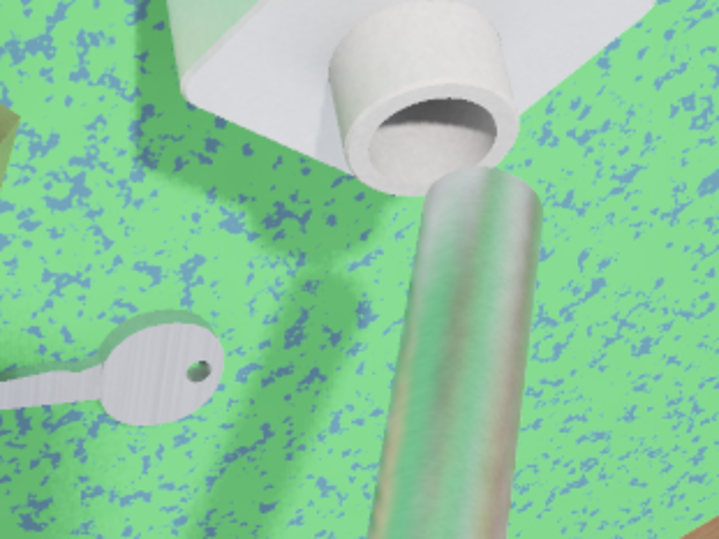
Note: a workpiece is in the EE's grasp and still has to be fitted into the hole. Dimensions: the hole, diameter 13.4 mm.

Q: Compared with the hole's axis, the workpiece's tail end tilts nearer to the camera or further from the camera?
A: Nearer
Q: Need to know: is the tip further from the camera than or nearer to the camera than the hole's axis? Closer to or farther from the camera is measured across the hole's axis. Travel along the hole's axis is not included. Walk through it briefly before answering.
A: Tip at (484, 204), hole at (432, 142)
Gap along the axis ≈ 11.0 mm
Pushed straight in, it lands at (463, 115)
Its miss has a component of 18.5 px nearer to the camera
Scale that way ≈ 6.25 px/mm
Offset = 18.5 / 6.25 = 3.0 mm
Answer: Nearer
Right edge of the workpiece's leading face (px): (532, 201)
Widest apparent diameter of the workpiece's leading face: 97 px
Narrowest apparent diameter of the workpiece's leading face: 72 px
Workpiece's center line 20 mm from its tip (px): (462, 358)
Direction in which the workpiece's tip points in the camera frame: [0.13, -0.83, 0.54]
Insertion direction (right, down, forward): [-0.17, -0.91, 0.38]
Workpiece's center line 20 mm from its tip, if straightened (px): (525, 380)
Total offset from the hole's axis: 4.7 mm
